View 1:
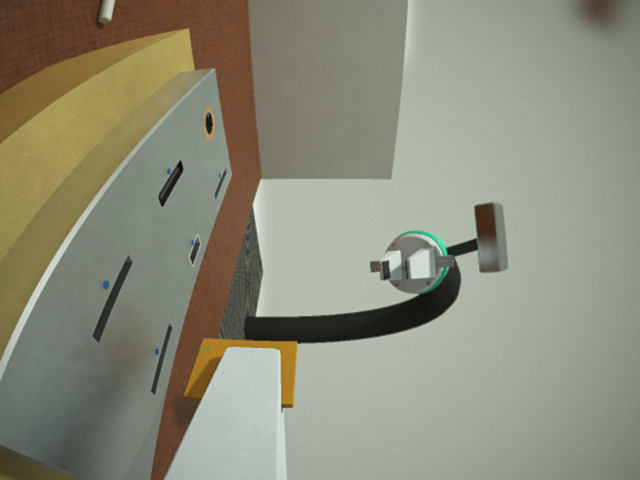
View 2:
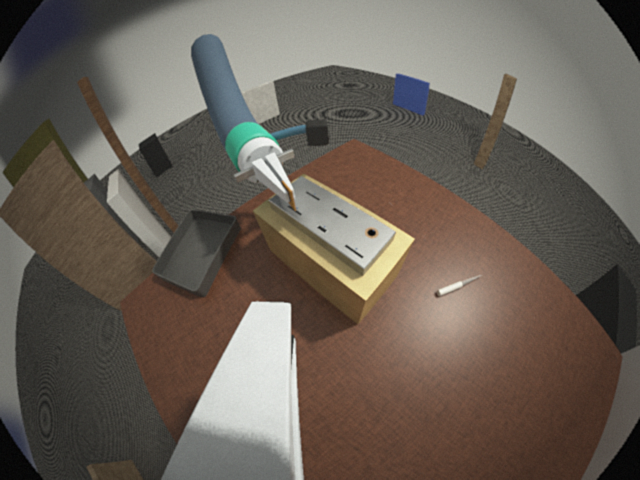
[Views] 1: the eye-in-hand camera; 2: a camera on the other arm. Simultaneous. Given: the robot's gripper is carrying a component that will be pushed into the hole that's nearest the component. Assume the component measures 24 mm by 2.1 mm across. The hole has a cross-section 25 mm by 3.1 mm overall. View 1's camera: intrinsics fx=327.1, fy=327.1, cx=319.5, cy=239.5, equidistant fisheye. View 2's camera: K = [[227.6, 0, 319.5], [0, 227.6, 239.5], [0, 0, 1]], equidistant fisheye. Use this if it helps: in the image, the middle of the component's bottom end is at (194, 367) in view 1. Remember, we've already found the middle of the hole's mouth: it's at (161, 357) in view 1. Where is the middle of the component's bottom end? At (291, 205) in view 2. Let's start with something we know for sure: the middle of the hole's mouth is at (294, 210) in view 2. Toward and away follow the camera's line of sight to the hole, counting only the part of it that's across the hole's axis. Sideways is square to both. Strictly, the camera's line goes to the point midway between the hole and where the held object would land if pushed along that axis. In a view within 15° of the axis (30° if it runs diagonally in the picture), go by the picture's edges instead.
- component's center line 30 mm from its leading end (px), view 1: (288, 372)
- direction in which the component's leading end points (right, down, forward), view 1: [-1.00, 0.01, 0.01]
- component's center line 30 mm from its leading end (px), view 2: (287, 187)
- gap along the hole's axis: 10.9 mm
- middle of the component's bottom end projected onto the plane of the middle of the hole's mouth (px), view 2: (292, 211)
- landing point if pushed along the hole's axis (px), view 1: (164, 363)

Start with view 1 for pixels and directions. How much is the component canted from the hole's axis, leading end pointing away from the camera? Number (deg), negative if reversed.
1

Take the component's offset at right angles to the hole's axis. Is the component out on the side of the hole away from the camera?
Yes

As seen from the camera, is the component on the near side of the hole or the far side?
far

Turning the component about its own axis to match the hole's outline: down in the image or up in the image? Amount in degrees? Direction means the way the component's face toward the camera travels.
down, 15 deg

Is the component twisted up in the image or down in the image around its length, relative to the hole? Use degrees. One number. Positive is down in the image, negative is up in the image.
-15

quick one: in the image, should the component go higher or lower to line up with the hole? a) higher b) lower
a

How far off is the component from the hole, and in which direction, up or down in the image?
1.8 mm down
